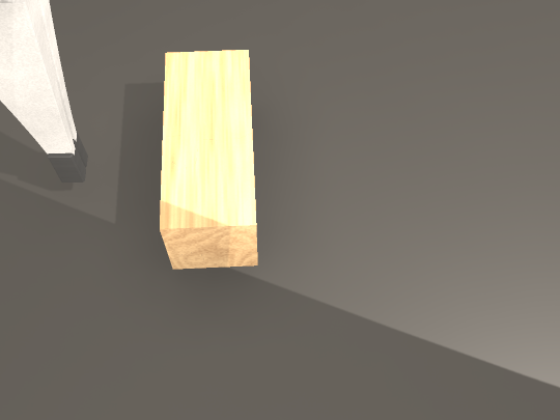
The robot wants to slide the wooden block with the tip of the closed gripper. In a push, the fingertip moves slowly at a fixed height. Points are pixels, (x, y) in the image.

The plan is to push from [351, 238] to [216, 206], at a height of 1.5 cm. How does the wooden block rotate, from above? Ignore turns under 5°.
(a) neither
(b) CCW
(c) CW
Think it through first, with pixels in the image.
In the image, it goes mostly left.
The center of mass is at [211, 158]. Projected to the push's height, it's at [212, 164].
The push's line passes below the center of mass.
Pushing left, below the center of mass, turns it clockwise.
Answer: c
